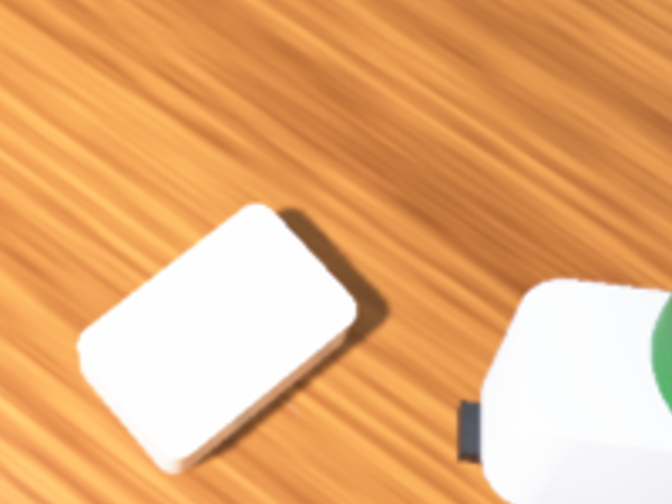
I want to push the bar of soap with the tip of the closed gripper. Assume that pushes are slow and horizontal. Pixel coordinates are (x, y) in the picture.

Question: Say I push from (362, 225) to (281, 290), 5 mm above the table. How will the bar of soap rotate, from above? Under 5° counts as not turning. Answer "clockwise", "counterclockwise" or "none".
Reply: none
